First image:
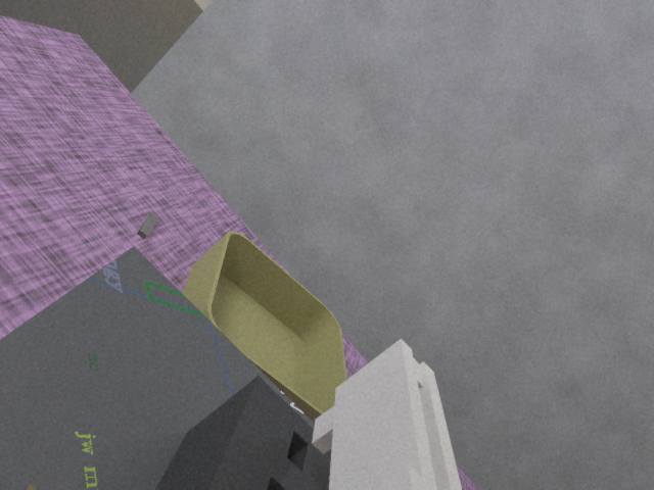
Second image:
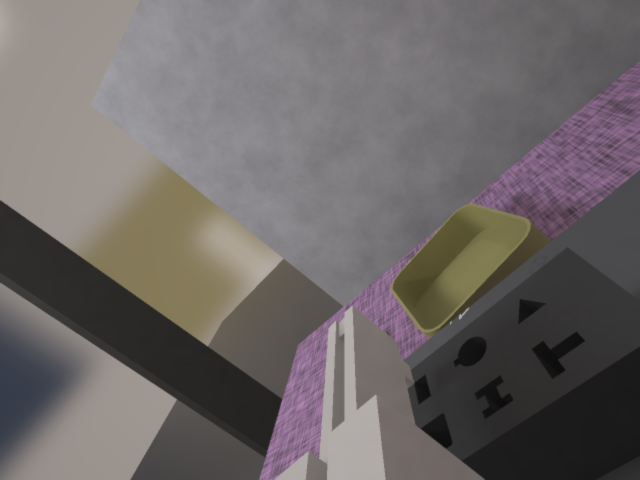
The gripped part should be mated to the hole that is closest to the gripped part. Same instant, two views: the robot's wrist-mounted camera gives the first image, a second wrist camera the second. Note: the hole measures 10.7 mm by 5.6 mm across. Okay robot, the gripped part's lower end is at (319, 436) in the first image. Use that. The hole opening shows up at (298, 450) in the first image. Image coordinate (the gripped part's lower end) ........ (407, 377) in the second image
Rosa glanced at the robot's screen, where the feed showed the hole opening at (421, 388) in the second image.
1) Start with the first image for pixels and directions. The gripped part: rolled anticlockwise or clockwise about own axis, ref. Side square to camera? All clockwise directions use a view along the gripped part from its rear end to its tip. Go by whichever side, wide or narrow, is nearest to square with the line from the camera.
anticlockwise
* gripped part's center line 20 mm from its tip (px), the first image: (379, 394)
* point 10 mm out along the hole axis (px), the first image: (326, 430)
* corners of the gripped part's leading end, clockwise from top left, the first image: (315, 419), (326, 429), (323, 454), (311, 443)
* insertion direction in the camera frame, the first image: [-0.72, 0.62, 0.29]
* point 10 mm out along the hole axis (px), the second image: (402, 373)
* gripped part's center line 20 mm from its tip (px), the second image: (367, 345)
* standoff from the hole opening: 7.5 mm
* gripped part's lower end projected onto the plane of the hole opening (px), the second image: (422, 389)
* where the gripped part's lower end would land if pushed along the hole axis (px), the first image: (298, 451)

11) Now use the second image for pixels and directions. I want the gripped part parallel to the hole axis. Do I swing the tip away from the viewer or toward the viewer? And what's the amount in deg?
0 degrees
